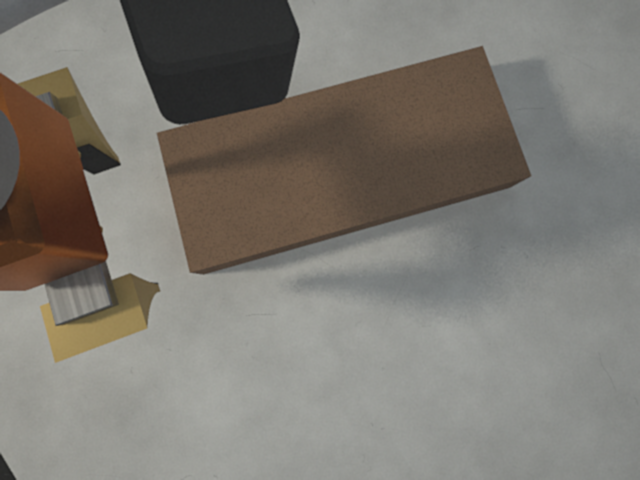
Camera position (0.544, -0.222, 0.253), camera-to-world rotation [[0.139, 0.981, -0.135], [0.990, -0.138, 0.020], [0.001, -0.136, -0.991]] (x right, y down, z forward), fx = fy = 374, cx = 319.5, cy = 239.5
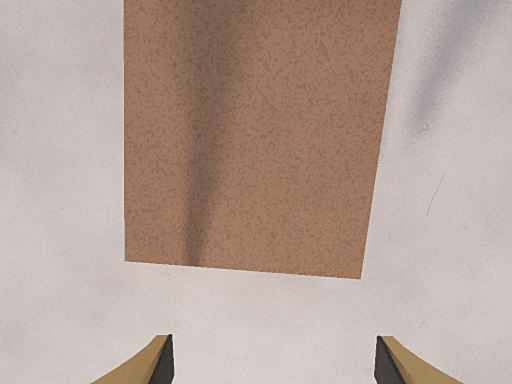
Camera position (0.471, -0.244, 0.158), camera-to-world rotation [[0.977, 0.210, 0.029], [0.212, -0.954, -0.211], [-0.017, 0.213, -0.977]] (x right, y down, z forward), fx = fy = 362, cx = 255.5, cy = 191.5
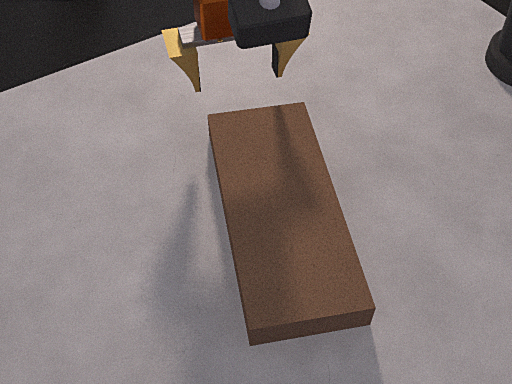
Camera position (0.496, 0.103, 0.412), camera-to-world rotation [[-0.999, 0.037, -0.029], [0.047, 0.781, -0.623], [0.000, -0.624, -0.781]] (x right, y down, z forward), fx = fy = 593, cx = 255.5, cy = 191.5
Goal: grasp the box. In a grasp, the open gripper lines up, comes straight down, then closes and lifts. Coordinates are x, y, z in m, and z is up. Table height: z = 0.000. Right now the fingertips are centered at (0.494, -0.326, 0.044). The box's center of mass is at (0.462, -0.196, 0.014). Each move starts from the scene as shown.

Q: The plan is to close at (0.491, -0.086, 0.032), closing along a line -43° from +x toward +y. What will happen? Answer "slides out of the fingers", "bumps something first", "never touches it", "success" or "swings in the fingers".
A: never touches it

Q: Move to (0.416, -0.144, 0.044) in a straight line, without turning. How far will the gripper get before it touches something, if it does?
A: All the way
